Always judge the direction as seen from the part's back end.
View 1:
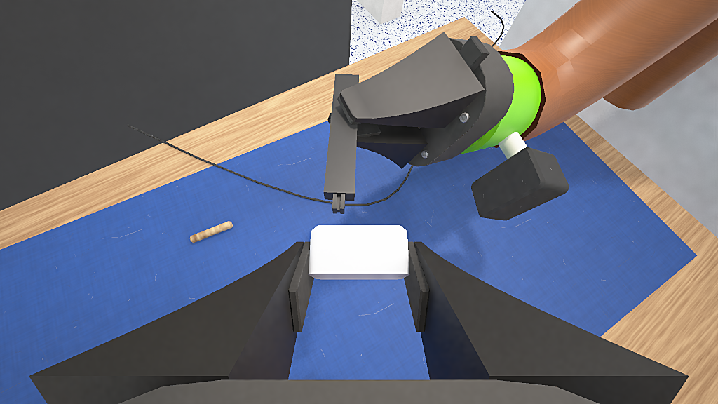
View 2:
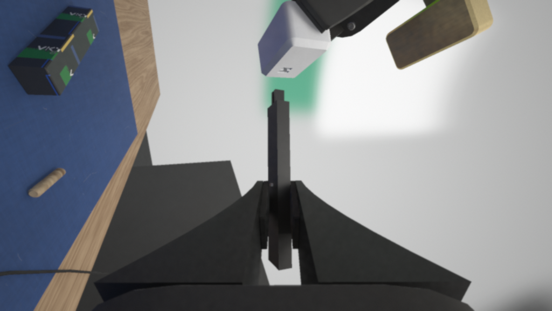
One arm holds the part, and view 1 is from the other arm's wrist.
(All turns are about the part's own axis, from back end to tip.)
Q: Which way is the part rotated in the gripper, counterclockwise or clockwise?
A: Clockwise
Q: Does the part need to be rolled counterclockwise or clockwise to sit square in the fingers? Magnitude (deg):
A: Counterclockwise, 22.9°
